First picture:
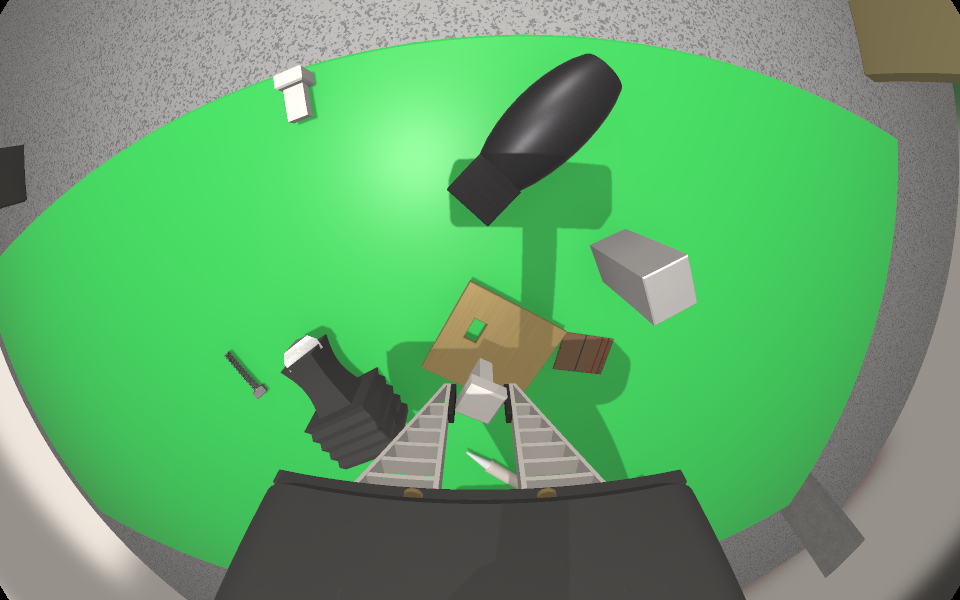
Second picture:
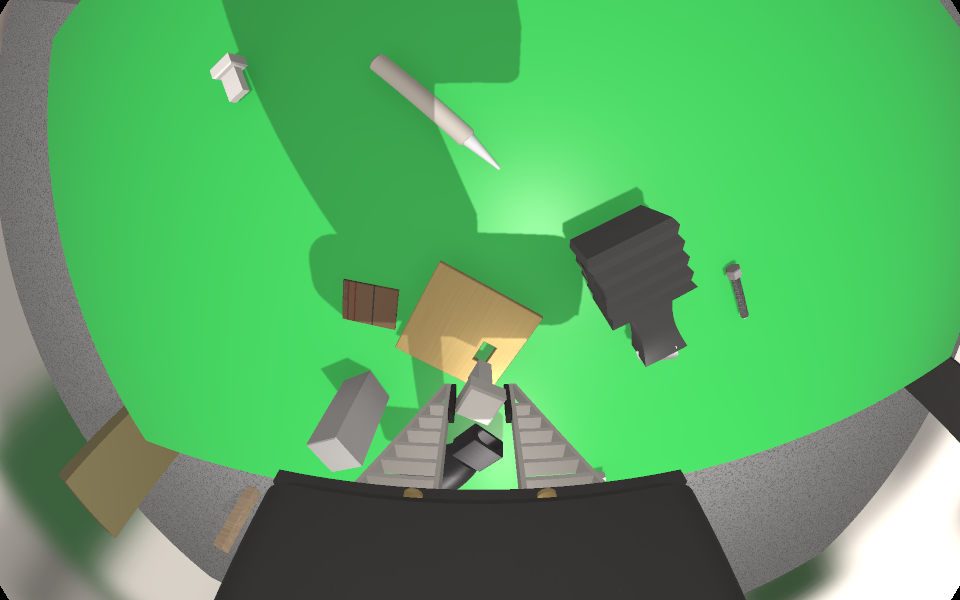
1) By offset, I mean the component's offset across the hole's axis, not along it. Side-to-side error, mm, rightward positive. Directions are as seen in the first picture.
0.9 mm
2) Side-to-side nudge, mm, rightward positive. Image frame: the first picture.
-0.9 mm
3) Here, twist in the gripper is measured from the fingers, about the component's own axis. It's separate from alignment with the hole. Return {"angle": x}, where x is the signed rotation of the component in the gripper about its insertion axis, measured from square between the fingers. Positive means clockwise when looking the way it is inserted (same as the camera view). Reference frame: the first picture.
{"angle": 27.2}
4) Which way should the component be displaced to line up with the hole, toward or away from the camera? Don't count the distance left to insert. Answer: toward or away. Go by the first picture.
toward
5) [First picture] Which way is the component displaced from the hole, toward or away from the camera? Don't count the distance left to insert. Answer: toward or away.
away
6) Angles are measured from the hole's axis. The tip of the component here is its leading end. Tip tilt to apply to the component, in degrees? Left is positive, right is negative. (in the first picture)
+2.6°
